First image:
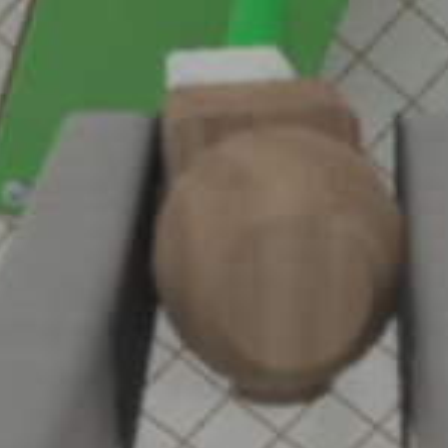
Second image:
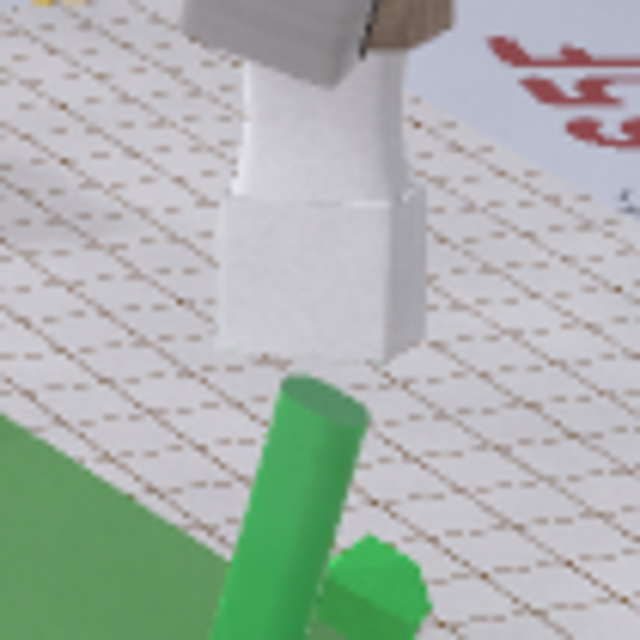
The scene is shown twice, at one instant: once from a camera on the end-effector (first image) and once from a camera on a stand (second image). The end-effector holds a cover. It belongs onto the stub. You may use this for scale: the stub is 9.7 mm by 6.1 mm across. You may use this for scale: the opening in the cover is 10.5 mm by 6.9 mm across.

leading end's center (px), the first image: [225, 119]
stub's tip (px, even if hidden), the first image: [245, 103]
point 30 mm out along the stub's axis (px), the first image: [228, 245]
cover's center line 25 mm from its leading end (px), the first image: [247, 173]
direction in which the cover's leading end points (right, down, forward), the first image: [-0.17, -0.15, 0.97]
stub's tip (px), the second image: [325, 400]
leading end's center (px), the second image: [321, 344]
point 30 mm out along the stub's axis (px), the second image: [403, 122]
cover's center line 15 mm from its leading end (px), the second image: [323, 188]
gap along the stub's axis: 6.3 mm
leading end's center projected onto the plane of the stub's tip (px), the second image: [305, 402]
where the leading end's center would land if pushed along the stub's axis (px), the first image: [229, 93]
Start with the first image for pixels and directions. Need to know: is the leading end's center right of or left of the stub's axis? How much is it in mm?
2.1 mm left
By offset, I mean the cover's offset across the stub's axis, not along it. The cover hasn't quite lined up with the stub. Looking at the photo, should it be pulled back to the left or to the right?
It should be pulled back to the right.
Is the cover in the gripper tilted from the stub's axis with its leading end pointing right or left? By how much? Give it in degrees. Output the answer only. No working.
7° left
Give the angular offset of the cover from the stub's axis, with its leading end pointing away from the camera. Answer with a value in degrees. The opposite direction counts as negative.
19
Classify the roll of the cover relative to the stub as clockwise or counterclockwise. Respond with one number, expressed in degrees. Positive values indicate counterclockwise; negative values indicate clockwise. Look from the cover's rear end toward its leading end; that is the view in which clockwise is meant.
20
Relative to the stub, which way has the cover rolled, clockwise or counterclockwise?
counterclockwise
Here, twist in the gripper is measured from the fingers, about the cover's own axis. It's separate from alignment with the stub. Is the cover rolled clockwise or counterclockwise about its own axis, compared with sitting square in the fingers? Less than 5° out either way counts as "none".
none
